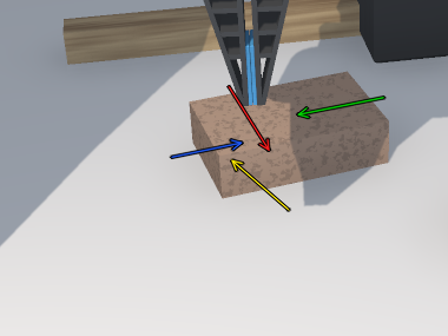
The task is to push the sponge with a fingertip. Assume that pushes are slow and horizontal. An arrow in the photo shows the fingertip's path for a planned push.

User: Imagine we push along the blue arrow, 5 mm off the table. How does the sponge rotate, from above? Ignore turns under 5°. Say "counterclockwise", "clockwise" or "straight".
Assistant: clockwise
